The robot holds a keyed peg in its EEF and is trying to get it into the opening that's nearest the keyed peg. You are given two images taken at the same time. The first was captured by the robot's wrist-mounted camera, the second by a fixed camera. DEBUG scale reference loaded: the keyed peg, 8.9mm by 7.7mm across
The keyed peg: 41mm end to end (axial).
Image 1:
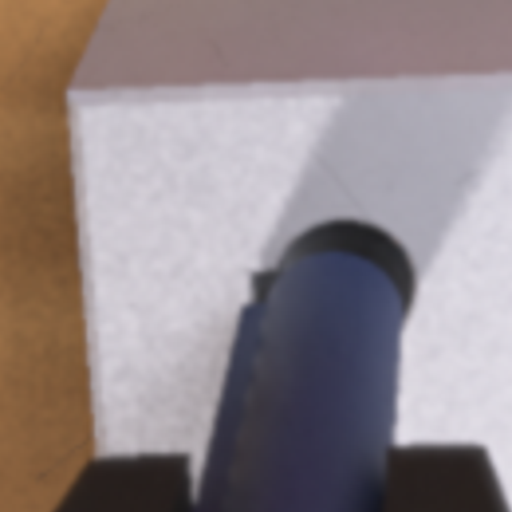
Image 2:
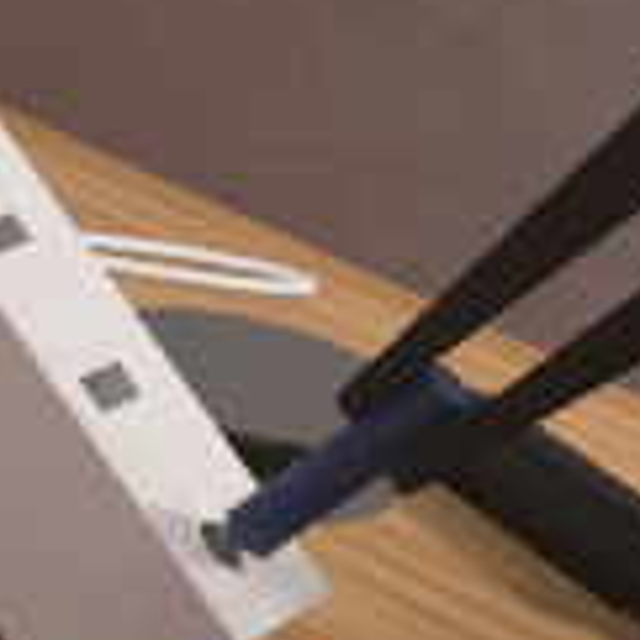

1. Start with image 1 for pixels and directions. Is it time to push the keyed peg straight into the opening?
Yes. It's lined up and straight, so slide it straight in.
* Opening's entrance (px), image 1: (344, 288)
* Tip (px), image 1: (334, 318)
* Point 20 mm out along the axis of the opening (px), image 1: (335, 419)
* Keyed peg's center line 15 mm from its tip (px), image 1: (320, 415)
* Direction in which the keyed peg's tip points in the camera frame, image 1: [0.04, -0.31, 0.95]
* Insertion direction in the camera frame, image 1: [0.02, -0.32, 0.95]
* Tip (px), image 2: (242, 531)
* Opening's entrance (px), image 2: (221, 543)
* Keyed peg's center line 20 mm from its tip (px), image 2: (340, 462)
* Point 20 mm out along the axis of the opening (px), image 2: (317, 472)
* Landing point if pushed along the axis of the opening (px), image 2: (224, 545)
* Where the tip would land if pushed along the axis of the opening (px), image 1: (335, 295)
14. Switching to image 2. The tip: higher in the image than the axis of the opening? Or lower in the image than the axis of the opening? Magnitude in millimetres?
0.5 mm lower
